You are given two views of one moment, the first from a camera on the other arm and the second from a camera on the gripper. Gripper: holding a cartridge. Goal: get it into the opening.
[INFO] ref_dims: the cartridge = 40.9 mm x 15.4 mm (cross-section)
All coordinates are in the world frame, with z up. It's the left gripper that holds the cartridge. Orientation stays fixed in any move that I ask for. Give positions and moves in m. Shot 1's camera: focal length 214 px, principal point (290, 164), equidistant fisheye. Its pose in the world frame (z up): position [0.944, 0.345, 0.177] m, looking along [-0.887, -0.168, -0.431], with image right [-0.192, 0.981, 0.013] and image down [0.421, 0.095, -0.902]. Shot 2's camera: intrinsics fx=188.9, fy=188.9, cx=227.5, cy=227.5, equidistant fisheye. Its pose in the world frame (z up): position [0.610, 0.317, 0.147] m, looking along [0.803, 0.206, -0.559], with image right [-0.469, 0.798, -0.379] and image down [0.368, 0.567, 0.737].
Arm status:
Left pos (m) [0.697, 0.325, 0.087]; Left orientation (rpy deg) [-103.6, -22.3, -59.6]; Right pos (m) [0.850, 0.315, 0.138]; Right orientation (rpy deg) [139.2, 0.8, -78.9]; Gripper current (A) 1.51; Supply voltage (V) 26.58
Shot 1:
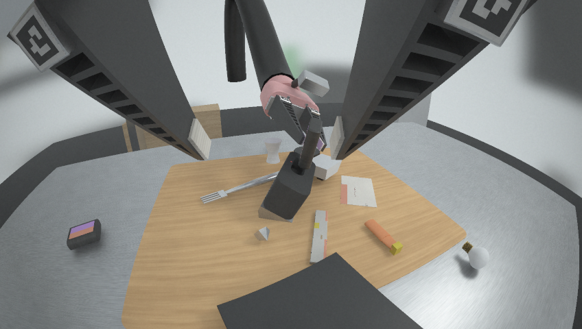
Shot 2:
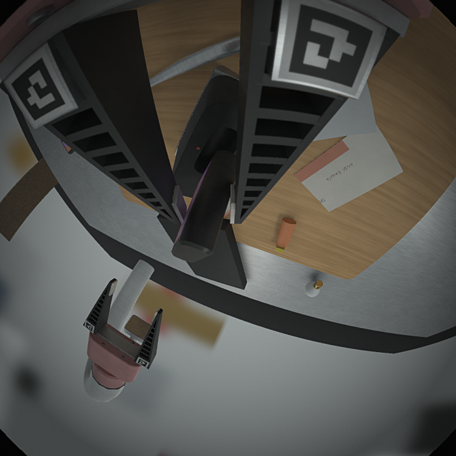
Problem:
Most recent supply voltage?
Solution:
26.58 V
